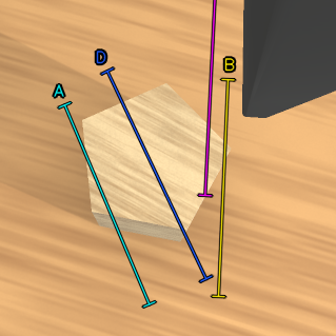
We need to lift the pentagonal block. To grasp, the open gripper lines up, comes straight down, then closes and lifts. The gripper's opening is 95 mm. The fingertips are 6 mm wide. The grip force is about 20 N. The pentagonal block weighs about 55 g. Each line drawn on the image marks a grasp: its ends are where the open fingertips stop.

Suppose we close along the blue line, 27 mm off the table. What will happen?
It's held firmly, and lifts cleanly.
